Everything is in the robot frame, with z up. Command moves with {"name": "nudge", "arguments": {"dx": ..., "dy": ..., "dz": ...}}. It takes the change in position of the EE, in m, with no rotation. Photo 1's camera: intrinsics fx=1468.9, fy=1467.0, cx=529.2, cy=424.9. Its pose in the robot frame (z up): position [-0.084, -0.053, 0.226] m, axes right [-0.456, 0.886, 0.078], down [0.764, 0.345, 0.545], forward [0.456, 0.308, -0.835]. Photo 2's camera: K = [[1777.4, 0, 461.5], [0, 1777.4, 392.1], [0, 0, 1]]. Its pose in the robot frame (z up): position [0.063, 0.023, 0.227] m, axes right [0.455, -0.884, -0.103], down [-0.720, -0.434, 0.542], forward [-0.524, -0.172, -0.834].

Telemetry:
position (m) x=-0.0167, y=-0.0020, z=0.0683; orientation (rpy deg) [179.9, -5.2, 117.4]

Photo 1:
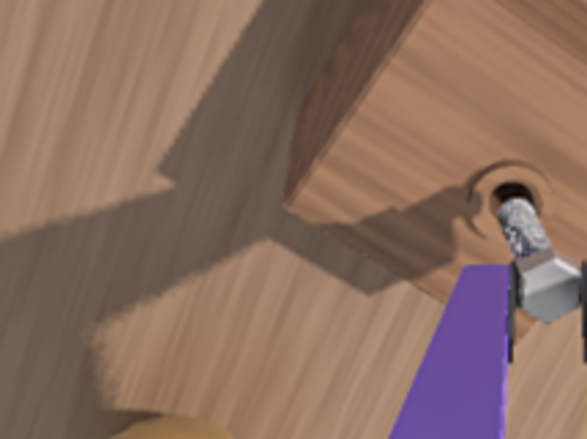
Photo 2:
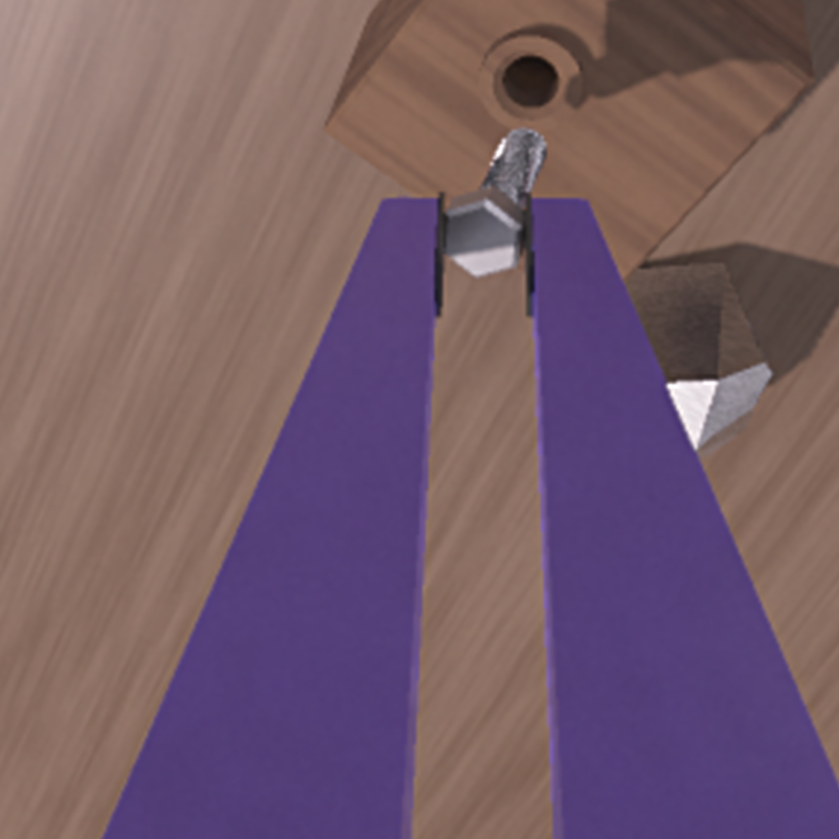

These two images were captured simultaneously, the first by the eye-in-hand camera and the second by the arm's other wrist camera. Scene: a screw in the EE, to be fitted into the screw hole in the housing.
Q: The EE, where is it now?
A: x=-0.0167, y=-0.0020, z=0.0683
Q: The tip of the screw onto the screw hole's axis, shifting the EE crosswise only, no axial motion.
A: {"name": "nudge", "arguments": {"dx": 0.0027, "dy": 0.0016, "dz": 0.0000}}
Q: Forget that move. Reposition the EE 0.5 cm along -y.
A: {"name": "nudge", "arguments": {"dx": 0.0000, "dy": -0.0050, "dz": 0.0000}}
